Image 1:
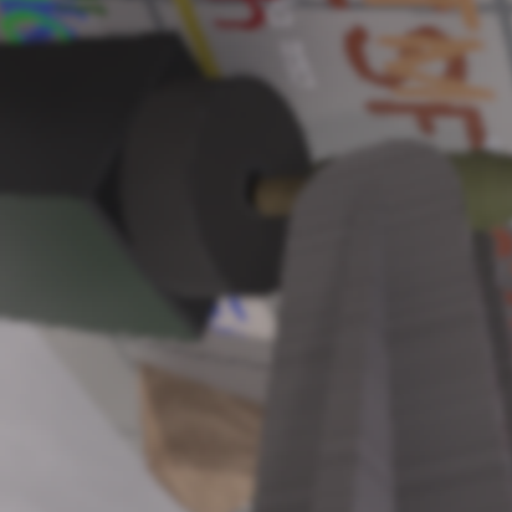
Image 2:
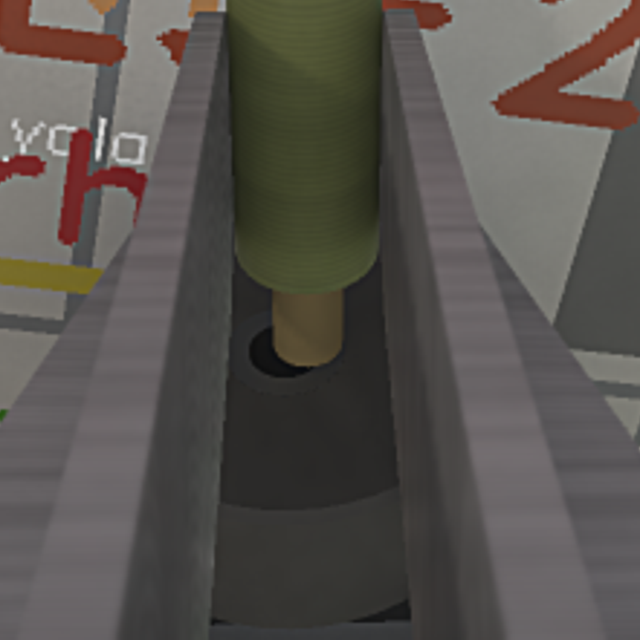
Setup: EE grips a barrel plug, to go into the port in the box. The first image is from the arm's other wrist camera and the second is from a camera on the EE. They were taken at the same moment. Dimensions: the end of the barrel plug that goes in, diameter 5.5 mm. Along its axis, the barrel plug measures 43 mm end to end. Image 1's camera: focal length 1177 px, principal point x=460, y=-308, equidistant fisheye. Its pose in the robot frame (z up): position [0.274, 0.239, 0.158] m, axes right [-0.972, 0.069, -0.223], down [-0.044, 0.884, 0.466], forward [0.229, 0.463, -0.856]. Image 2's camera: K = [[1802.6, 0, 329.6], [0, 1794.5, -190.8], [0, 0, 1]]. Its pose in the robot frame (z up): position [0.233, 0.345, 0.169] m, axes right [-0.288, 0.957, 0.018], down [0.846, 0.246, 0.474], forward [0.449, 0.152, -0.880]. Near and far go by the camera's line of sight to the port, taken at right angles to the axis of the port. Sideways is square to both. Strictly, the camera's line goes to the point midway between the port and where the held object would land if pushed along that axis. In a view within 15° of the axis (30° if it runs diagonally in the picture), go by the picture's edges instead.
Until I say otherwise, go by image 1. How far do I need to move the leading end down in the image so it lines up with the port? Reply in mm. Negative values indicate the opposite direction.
-1.1
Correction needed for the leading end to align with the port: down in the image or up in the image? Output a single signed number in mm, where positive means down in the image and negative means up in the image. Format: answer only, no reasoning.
-1.1
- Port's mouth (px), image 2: x=285, y=351
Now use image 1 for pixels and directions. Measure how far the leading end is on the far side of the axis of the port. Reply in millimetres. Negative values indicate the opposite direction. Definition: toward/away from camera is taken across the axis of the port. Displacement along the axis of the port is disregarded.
1.4
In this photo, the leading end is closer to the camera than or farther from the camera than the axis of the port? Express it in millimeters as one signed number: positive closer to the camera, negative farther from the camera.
-1.4
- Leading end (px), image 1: x=262, y=196
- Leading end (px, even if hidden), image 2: x=307, y=348
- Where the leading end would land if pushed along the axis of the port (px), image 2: x=307, y=350
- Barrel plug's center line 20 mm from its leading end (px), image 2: x=305, y=151
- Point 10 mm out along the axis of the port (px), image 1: x=314, y=187
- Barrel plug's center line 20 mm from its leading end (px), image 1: x=382, y=193
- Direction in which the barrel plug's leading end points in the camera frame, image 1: [-0.91, 0.21, 0.35]
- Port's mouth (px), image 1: x=255, y=188
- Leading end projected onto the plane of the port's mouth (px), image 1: x=261, y=196
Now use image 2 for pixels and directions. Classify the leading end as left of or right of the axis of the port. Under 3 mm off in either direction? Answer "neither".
neither
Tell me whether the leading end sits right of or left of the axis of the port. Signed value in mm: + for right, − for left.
1.8
